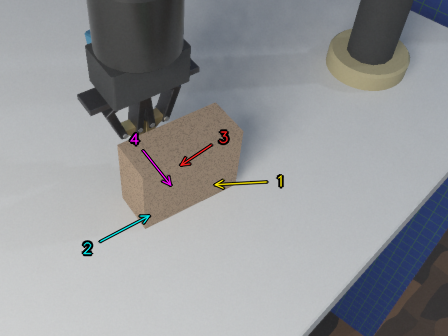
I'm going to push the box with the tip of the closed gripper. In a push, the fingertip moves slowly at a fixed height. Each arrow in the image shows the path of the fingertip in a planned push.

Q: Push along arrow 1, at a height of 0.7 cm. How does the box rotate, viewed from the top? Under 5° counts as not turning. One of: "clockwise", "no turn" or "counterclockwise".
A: counterclockwise
